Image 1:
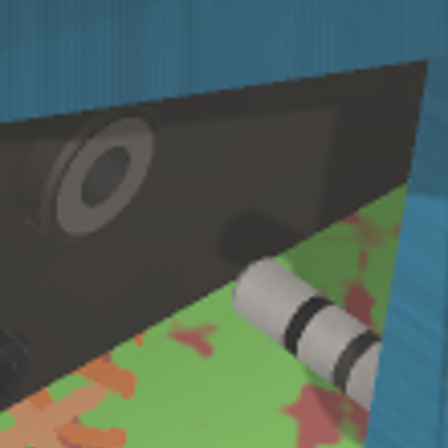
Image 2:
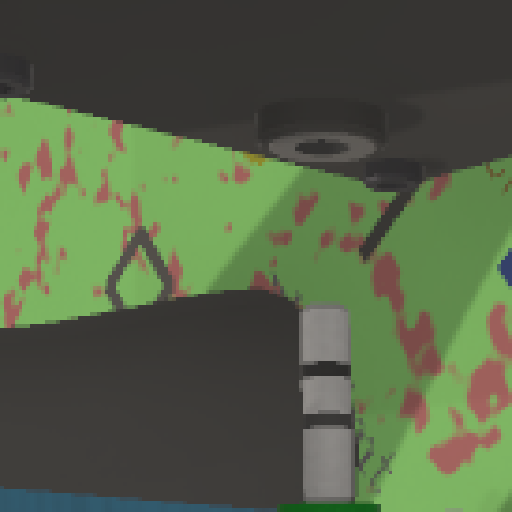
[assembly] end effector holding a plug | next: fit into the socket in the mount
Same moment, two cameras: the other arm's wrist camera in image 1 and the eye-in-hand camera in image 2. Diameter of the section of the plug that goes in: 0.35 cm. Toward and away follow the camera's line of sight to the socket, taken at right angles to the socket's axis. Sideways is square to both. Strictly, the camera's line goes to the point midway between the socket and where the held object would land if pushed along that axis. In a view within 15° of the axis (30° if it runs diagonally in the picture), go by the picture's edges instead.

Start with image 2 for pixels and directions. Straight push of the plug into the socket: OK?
Yes. It's lined up and straight, so slide it straight in.
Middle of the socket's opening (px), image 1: [105, 176]
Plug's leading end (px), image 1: [248, 281]
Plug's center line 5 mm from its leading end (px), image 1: [316, 331]
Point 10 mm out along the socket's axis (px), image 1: [234, 271]
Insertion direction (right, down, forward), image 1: [-0.68, -0.44, 0.59]
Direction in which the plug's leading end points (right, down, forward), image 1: [-0.68, -0.44, 0.59]
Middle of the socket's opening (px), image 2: [322, 147]
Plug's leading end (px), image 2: [325, 305]
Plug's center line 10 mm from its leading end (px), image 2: [327, 448]
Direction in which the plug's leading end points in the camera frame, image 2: [-0.02, -1.00, -0.01]
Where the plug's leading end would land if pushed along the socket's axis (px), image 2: [322, 147]
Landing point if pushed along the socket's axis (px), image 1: [105, 175]
